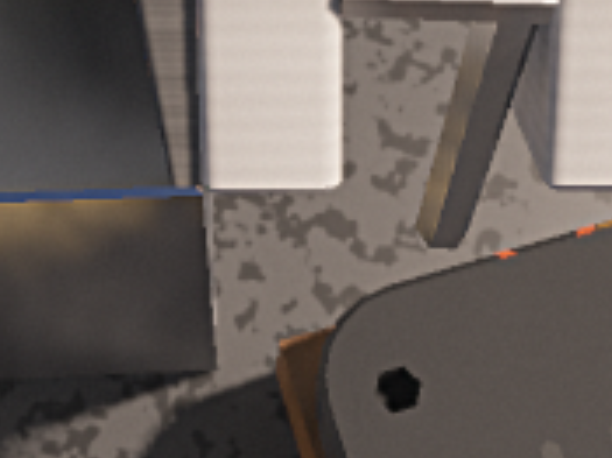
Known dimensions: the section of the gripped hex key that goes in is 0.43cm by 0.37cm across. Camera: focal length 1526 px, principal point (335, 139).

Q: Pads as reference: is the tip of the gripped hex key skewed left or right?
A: Left
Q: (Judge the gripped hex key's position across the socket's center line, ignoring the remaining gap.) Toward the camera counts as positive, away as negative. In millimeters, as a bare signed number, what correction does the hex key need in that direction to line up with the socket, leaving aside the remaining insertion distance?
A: 1
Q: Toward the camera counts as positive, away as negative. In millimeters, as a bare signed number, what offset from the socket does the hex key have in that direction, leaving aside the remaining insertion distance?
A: -1
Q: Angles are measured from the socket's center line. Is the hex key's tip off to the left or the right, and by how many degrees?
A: The left, 2°
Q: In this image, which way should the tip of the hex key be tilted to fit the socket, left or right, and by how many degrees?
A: Right, 2 degrees
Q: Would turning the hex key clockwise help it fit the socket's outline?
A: No.
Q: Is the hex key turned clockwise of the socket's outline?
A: Yes.
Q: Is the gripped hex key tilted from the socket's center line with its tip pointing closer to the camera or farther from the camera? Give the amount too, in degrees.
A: Closer, 8°
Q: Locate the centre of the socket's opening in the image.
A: (397, 389)
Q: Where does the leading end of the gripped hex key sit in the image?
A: (441, 229)
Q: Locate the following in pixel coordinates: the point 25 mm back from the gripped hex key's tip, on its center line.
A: (499, 41)
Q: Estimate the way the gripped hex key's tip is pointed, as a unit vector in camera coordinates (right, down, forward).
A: [-0.09, 0.53, 0.84]
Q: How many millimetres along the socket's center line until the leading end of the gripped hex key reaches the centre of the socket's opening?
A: 43 mm
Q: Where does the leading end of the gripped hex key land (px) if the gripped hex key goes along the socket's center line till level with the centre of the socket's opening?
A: (406, 378)
